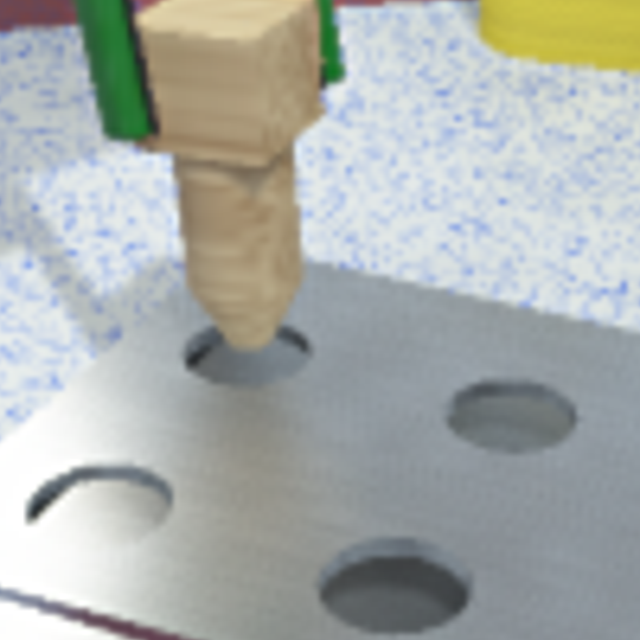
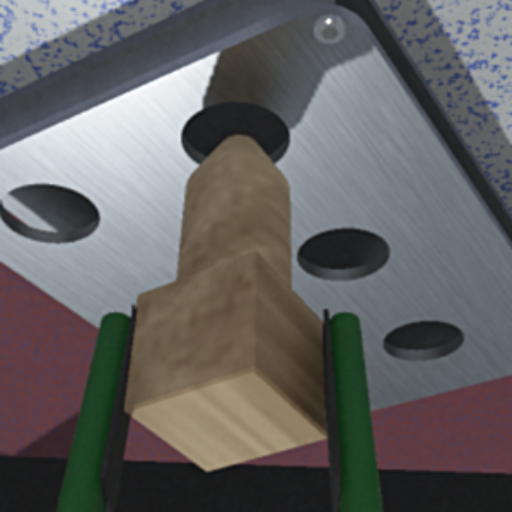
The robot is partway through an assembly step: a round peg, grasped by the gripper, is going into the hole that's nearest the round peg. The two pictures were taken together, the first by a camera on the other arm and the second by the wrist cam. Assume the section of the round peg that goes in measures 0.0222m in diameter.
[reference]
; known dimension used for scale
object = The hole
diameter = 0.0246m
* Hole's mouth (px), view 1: (247, 352)
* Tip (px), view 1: (251, 339)
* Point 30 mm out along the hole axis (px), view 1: (242, 212)
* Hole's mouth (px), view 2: (235, 139)
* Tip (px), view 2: (239, 148)
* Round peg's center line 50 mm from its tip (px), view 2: (231, 345)
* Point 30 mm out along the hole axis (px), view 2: (233, 252)
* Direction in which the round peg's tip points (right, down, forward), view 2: [0.00, -0.67, 0.74]
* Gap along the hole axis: 3 mm
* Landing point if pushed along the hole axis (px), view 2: (239, 139)
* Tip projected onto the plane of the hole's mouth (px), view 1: (251, 351)

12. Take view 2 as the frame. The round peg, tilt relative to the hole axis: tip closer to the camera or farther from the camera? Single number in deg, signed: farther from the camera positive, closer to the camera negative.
4.1

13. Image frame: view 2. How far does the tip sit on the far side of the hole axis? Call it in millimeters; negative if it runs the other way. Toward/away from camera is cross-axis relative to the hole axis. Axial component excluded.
0
